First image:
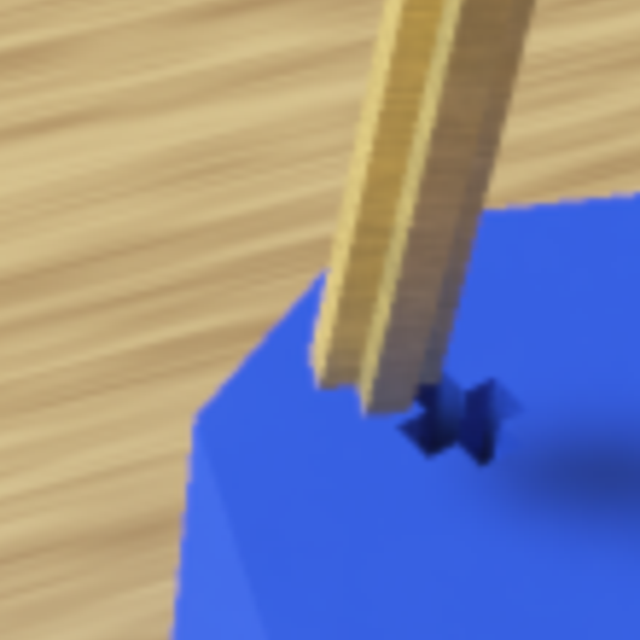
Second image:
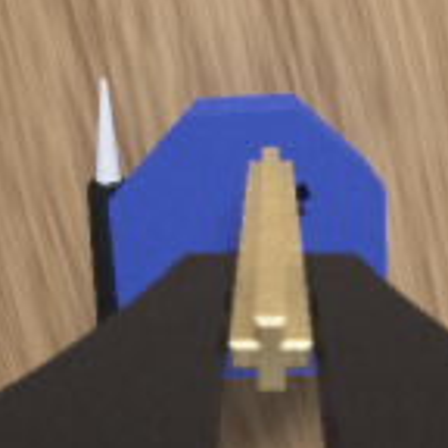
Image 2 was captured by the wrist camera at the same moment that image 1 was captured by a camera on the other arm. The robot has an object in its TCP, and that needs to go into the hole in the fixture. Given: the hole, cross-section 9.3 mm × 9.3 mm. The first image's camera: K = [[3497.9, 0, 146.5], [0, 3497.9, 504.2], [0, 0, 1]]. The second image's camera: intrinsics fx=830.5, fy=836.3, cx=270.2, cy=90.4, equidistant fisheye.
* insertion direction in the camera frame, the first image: [-0.06, 0.67, 0.74]
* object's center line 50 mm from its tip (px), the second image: (270, 248)
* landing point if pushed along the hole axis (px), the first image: (359, 467)
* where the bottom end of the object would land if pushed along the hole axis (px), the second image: (270, 160)
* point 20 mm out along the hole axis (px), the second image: (291, 221)
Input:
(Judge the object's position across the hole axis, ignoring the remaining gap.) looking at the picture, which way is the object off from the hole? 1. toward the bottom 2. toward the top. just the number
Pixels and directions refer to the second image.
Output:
2
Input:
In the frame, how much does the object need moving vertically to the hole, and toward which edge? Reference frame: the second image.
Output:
8.5 mm, toward the bottom edge
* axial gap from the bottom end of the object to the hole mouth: 9.4 mm
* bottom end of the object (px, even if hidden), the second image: (270, 168)
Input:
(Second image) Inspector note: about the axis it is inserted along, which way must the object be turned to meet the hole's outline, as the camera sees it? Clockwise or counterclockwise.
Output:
counterclockwise
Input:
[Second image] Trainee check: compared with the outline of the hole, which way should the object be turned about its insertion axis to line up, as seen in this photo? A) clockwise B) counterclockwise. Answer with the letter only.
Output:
B
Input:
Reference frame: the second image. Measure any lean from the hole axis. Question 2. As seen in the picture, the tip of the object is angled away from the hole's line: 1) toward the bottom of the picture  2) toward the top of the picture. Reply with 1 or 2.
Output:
2
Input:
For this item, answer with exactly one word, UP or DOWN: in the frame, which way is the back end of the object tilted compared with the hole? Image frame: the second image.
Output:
DOWN
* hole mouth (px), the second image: (288, 199)
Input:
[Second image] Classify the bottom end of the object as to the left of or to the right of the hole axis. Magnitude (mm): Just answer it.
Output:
left, 3.9 mm
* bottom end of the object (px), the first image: (373, 374)
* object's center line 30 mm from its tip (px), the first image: (450, 42)
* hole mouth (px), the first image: (462, 417)
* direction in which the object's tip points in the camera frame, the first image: [-0.11, 0.67, 0.73]
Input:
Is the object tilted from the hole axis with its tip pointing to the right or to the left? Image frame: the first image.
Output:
left
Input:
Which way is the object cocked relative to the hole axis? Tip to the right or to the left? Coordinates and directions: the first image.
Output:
left
